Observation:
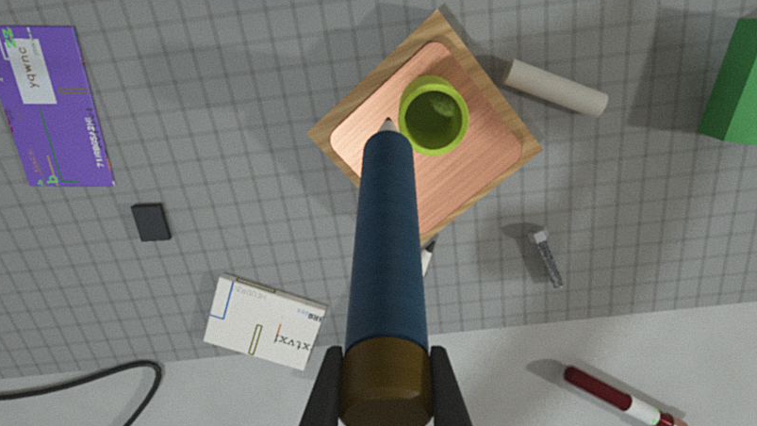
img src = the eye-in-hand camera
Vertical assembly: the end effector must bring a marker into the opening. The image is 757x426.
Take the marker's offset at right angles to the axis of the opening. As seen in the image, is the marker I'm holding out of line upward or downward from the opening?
upward
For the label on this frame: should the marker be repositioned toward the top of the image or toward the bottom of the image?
Bottom
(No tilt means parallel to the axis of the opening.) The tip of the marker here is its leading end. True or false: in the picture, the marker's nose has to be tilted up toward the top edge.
False
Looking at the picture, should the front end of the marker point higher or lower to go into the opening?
lower
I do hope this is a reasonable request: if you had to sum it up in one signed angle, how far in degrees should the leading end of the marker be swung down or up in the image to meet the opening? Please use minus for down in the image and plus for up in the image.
-15°
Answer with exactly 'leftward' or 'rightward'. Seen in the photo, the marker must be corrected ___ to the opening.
rightward
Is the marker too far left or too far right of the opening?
left
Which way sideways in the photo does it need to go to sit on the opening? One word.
right
